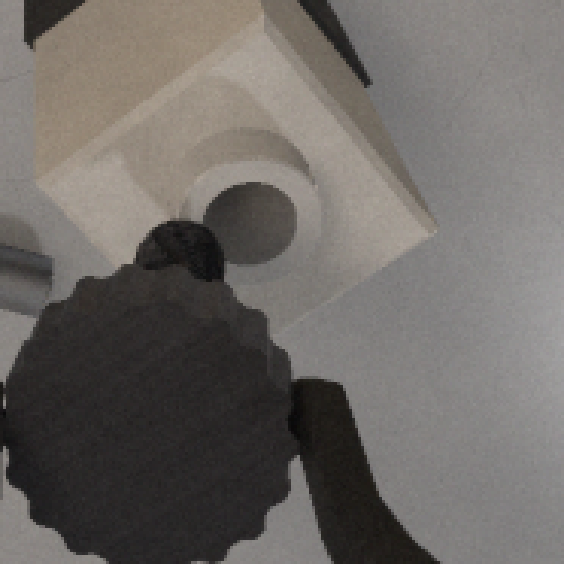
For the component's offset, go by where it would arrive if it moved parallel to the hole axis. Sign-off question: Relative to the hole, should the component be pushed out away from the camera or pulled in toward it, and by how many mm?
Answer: In toward the camera, 0.7 mm

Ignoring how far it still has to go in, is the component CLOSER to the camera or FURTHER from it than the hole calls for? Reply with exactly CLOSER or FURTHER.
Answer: FURTHER

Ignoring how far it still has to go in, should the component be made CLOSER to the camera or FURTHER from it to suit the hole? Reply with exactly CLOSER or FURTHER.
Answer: CLOSER

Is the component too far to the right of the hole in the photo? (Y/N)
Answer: N

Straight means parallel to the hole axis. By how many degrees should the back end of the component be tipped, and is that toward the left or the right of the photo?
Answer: 6°, toward the right.

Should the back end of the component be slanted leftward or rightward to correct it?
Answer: It should be slanted rightward.

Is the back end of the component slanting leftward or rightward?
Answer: It slants leftward.

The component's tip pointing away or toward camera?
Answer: away

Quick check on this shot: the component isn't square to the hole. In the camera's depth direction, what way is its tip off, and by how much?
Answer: Away from the camera, 14°

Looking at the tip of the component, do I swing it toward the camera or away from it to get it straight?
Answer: Toward
